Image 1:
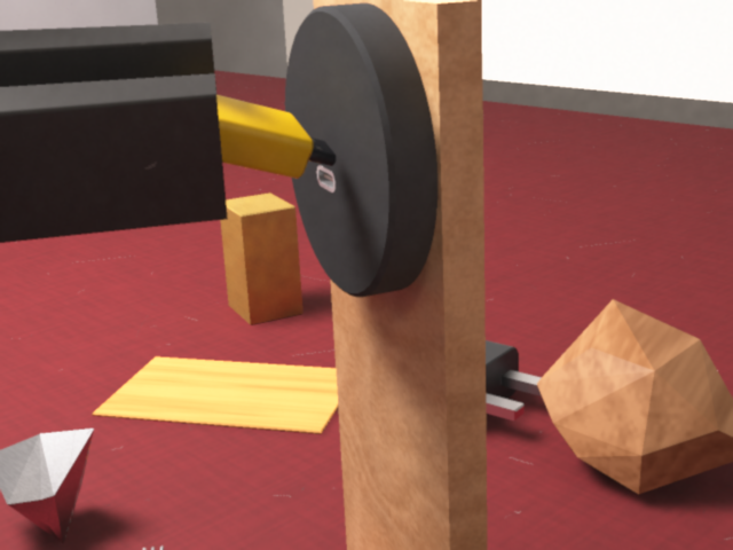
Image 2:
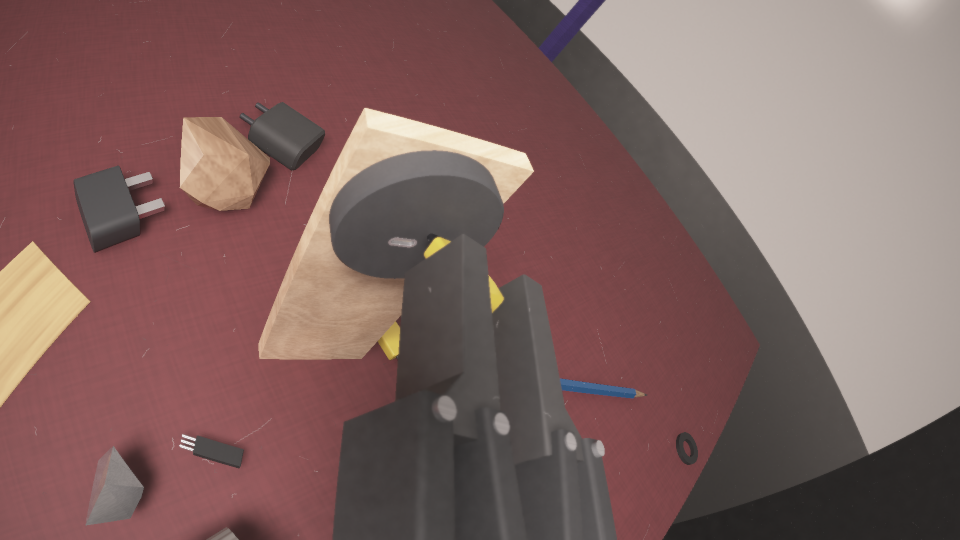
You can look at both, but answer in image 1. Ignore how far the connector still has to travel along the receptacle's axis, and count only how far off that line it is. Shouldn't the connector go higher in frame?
No
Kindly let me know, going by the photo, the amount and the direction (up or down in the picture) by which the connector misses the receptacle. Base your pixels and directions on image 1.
Up, 4.8 mm
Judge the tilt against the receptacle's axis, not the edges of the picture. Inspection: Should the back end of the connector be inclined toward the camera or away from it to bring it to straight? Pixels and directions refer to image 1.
The back end should be inclined 8° away from the camera.
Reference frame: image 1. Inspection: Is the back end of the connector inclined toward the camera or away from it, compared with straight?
The back end is inclined 8° toward the camera.
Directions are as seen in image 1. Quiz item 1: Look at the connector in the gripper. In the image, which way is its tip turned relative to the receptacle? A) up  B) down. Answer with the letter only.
B
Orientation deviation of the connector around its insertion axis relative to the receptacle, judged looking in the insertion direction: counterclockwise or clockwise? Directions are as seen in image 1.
clockwise
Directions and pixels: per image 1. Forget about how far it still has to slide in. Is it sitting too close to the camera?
Yes
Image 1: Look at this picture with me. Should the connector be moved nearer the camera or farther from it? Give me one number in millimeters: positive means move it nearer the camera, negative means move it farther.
-9.8 mm
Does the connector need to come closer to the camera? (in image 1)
No.
